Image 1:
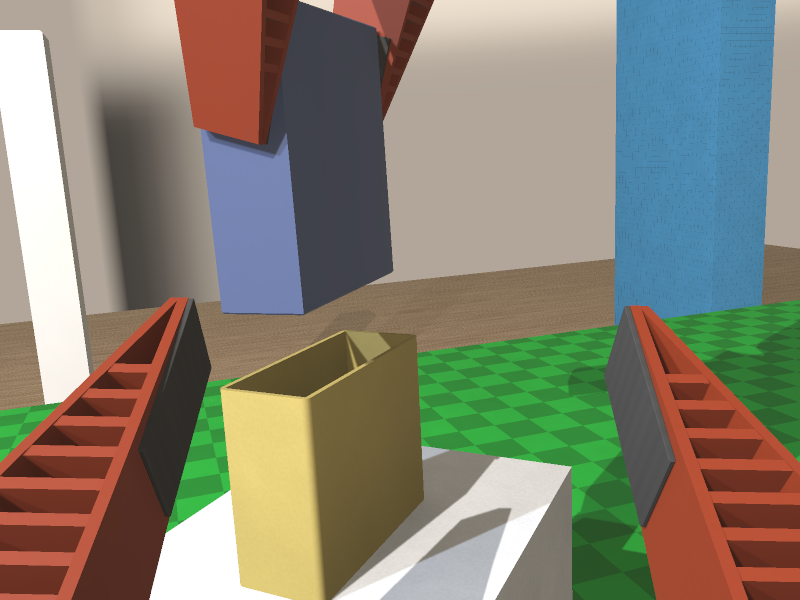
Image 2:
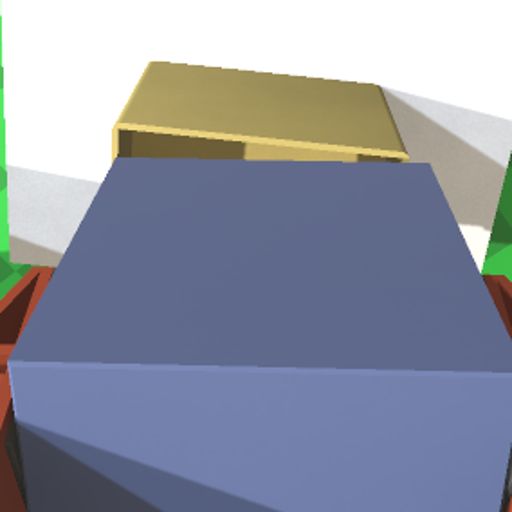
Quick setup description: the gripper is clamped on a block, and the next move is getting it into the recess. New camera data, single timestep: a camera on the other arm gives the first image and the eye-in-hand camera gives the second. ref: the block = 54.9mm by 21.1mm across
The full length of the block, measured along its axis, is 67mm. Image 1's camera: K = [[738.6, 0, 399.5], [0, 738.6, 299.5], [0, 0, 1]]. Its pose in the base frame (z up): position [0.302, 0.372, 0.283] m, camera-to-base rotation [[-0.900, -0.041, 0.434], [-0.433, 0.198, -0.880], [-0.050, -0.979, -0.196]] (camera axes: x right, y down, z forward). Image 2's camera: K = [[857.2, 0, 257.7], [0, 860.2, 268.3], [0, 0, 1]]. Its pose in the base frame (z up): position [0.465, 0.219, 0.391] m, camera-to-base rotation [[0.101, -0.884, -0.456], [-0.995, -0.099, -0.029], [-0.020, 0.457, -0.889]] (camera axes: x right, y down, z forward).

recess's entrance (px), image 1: (328, 359)
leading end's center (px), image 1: (317, 291)
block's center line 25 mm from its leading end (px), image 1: (308, 193)
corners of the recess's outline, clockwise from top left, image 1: (224, 388), (345, 331), (412, 335), (305, 397)
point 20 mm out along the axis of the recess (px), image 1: (323, 282)
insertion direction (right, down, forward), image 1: [0.05, 0.98, 0.20]
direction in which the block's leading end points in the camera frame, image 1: [0.07, 0.98, 0.20]
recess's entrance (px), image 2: (255, 195)
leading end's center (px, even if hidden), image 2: (271, 215)
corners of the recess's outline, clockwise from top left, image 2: (118, 128), (403, 158), (384, 258), (115, 231)
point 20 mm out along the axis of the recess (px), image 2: (253, 238)
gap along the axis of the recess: 0.0171 m
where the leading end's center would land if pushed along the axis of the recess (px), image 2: (271, 180)
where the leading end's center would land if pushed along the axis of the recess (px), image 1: (322, 355)
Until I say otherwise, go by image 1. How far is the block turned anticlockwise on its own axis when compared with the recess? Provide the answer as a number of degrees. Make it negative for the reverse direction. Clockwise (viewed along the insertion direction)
5
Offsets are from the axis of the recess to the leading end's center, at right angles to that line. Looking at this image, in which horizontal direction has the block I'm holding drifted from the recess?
To the left.
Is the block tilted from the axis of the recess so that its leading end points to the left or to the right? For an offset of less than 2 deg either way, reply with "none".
none
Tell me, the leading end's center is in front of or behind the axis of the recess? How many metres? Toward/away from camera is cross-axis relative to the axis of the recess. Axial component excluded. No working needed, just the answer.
0.0043 m behind
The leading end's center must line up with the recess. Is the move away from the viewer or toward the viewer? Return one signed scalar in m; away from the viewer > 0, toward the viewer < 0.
-0.0043
